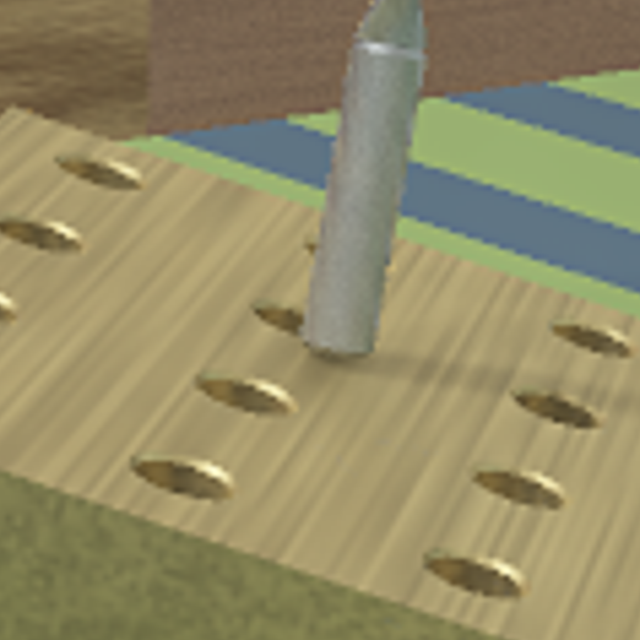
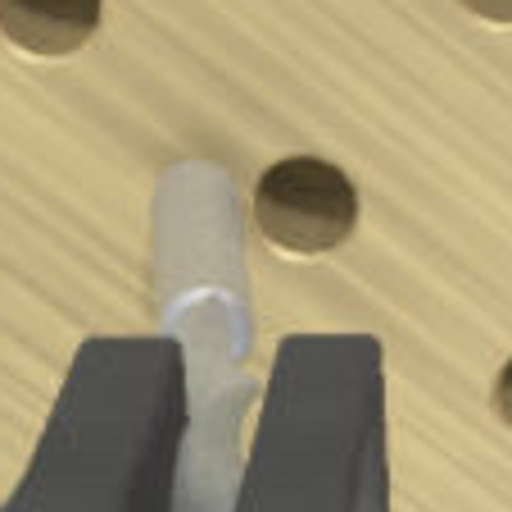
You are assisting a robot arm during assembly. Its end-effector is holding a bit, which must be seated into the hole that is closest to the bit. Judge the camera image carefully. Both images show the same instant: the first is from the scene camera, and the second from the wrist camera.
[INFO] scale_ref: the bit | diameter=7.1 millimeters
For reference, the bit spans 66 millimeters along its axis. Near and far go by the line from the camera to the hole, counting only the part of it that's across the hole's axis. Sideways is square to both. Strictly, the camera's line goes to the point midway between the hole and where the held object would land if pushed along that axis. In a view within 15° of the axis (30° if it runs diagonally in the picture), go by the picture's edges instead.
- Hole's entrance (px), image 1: (299, 320)
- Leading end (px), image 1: (336, 350)
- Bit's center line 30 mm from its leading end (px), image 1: (391, 38)
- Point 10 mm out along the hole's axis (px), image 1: (327, 224)
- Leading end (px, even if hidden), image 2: (195, 197)
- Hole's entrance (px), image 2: (304, 208)
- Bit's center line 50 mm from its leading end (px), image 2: (218, 458)
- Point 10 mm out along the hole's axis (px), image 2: (291, 254)
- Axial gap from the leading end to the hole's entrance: 0.6 mm
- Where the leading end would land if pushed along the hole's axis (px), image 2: (196, 195)
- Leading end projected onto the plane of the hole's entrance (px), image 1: (334, 356)

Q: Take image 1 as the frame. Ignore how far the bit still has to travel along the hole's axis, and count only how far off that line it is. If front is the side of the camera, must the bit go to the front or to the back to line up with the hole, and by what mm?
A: To the back, 8.0 mm.

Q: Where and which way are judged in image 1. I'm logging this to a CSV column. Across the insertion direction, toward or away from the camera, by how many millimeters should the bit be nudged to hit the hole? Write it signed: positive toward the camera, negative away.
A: -8.0

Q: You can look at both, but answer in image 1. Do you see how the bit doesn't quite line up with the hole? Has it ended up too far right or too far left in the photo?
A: It's ended up too far right.

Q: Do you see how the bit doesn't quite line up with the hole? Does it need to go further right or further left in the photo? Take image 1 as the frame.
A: It needs to go further left.

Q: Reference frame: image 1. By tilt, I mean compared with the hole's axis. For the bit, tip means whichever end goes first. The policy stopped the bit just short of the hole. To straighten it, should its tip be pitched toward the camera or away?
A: Its tip should be pitched away from the camera.

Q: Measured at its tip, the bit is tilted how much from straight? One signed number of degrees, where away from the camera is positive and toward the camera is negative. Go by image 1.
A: -7.5°

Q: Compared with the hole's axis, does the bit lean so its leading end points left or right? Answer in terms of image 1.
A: Right

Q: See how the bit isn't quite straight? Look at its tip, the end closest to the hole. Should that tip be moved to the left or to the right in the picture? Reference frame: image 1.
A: Left

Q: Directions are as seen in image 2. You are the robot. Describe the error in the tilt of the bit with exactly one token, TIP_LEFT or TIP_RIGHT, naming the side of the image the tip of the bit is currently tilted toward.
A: TIP_LEFT

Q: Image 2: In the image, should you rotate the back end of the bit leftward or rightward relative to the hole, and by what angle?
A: Leftward, 8.7°
